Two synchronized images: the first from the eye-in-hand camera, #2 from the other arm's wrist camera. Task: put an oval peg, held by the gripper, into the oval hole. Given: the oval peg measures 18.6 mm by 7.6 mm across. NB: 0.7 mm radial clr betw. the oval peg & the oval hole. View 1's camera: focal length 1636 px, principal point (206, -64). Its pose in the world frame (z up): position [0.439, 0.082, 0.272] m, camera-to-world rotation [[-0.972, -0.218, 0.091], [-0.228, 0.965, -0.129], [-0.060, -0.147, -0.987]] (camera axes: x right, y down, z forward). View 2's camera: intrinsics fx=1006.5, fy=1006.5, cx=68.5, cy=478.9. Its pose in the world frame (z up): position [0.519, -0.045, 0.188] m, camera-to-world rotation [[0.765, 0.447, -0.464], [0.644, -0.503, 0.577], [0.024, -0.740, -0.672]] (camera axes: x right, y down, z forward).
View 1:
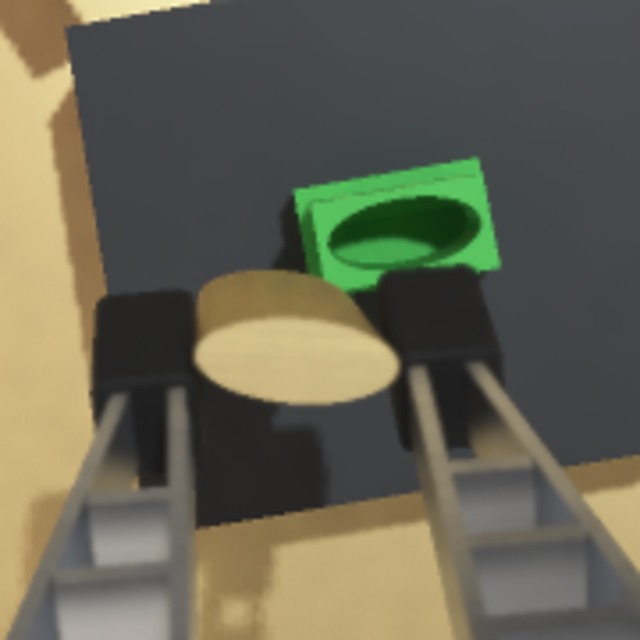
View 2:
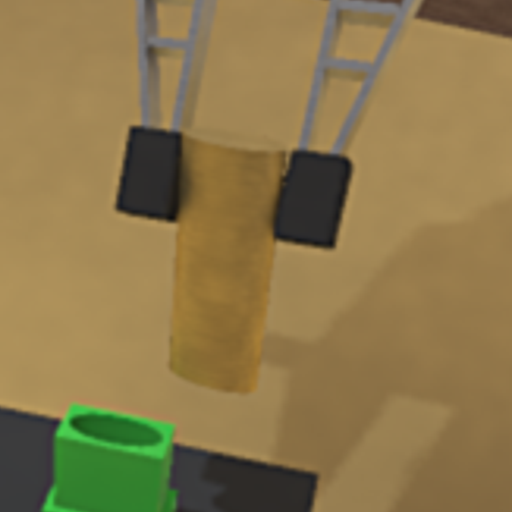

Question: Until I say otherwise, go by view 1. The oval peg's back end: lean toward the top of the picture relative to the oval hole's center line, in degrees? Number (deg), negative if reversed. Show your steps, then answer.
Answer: Tip at (275, 302)
30 mm back along its center line: (287, 335)
If it were straight, that would be at (270, 323)
The difference has a component of 11.8 px toward the bottom of the picture
At about 10.04 px/mm, that's 11.8 / 10.04 = 1.2 mm
Its back end leans asin(1.2 / 30) = 2° that way, so its tip points toward the top of the picture
So: -2
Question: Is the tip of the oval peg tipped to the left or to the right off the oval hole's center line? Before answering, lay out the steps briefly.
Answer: Tip at (275, 302)
30 mm back along its center line: (287, 335)
If it were straight, that would be at (270, 323)
The difference has a component of 17.2 px to the right
At about 9.8 px/mm, that's 17.2 / 9.8 = 1.8 mm
Its back end leans asin(1.8 / 30) = 3° that way, so its tip points to the left
So: Left
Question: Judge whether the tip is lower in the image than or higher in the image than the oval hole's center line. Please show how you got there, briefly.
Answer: Tip at (275, 302), oval hole at (404, 233)
Gap along the axis ≈ 14.2 mm
Pushed straight in, it lands at (277, 293)
Its miss has a component of 60.9 px toward the bottom of the picture
Scale that way ≈ 7.9 px/mm
Offset = 60.9 / 7.9 = 7.7 mm
So: Lower
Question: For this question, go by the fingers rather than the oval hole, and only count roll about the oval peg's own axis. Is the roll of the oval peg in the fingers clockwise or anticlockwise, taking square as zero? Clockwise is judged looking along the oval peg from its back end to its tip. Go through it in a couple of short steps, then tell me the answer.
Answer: Across its tip, its midline runs from (200, 297) to (350, 306)
Square in the fingers, that would run from (200, 308) to (350, 295)
So it's rolled about 9° clockwise
So: Clockwise
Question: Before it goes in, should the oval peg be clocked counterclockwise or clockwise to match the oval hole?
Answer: counterclockwise
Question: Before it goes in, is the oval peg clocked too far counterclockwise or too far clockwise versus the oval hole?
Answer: clockwise
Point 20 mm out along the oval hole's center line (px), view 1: (414, 239)
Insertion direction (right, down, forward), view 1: [0.06, 0.15, 0.99]
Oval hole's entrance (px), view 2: (115, 429)
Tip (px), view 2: (212, 377)
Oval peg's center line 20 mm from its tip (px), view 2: (220, 285)
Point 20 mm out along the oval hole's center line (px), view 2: (121, 349)
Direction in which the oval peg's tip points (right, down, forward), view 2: [0.01, 0.78, 0.63]
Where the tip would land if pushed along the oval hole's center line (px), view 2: (203, 433)
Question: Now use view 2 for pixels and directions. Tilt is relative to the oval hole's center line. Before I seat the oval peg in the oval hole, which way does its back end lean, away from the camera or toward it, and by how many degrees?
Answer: Away from the camera, by 3 degrees.
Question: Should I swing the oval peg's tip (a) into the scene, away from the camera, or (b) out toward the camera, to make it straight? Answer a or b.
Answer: a
